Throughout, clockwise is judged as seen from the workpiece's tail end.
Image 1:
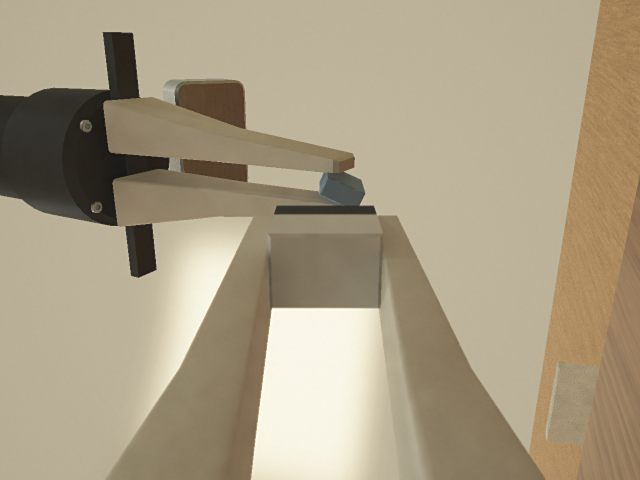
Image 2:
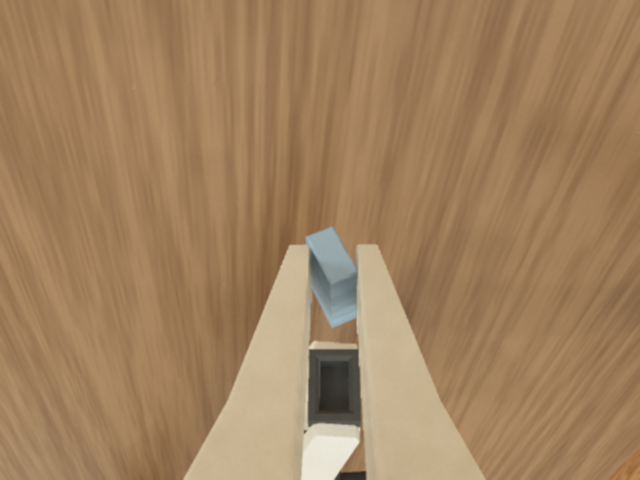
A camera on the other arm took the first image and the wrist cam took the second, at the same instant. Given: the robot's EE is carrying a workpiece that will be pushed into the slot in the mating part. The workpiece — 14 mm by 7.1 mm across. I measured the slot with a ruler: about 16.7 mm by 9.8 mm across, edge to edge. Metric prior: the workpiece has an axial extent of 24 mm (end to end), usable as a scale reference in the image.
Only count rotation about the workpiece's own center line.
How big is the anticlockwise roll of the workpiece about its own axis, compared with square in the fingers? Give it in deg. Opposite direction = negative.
25
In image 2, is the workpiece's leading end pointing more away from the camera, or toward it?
away
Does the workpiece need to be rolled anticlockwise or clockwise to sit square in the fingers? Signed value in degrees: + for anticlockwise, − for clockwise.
-25
